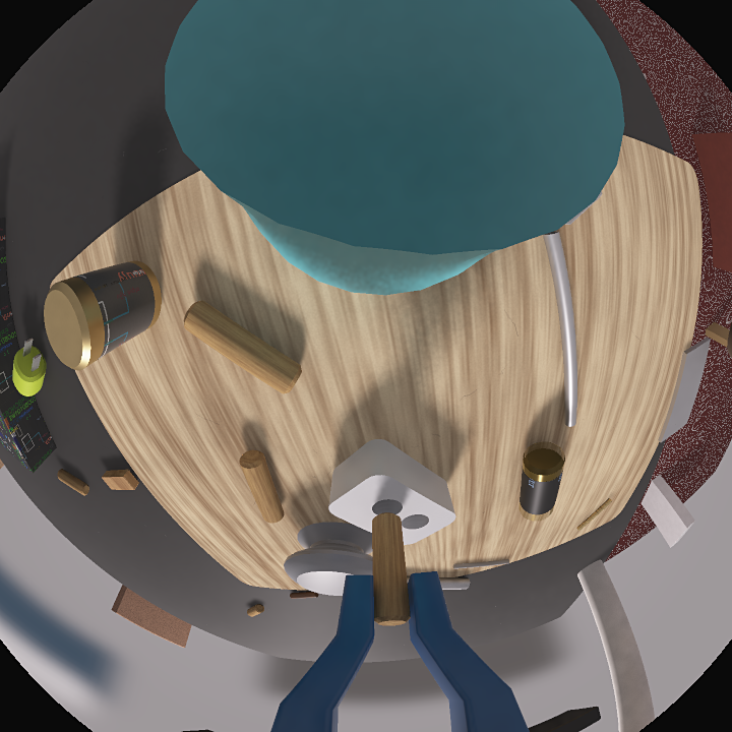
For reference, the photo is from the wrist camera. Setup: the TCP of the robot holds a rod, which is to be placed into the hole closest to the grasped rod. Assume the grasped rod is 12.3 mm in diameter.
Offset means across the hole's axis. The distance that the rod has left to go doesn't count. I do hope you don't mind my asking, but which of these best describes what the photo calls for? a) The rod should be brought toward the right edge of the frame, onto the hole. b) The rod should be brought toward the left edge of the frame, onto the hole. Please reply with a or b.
a
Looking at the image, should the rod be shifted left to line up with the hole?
No
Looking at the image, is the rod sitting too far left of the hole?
Yes
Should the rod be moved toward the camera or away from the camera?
toward the camera
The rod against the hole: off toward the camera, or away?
away
